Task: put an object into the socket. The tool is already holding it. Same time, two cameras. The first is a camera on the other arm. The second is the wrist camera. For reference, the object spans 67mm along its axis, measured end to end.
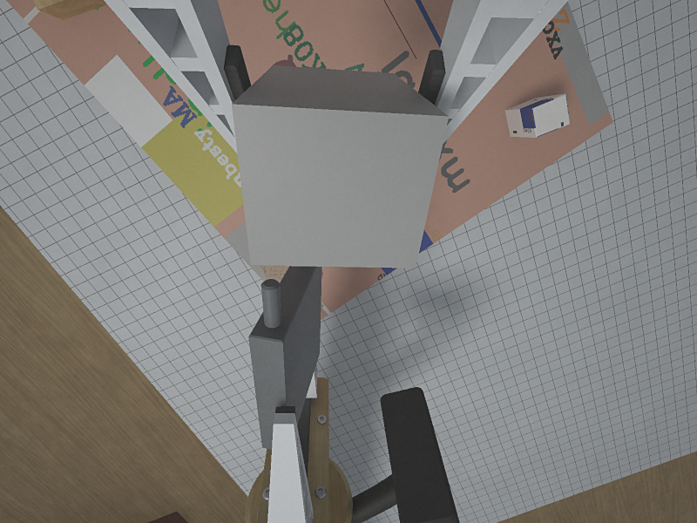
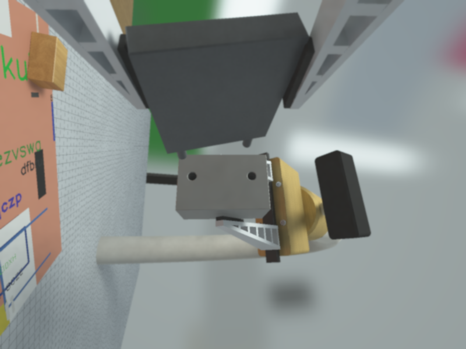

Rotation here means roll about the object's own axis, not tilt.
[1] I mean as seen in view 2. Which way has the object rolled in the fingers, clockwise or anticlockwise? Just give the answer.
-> anticlockwise
